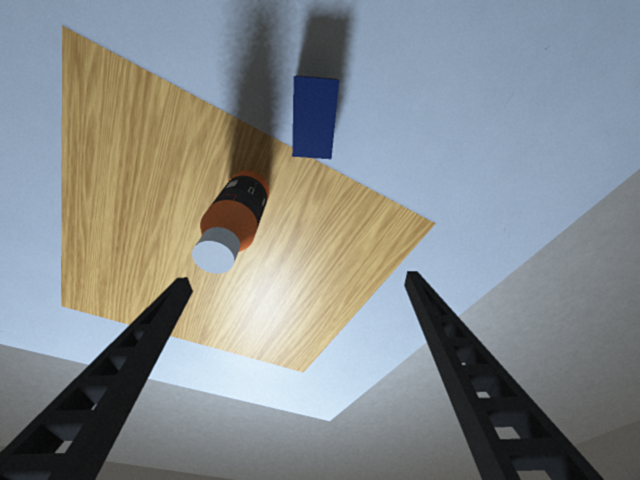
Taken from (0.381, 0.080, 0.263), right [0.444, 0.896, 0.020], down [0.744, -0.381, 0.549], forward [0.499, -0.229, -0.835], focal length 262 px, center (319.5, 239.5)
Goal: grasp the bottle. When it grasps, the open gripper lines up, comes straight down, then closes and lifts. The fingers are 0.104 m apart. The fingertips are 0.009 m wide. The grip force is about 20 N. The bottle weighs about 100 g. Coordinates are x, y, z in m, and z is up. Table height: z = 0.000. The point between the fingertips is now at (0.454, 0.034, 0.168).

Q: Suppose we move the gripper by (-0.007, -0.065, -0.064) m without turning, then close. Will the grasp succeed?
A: Yes.

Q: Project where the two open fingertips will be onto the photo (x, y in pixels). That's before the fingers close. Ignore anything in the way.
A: (148, 247) and (291, 243)

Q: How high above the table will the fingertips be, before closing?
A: 0.105 m
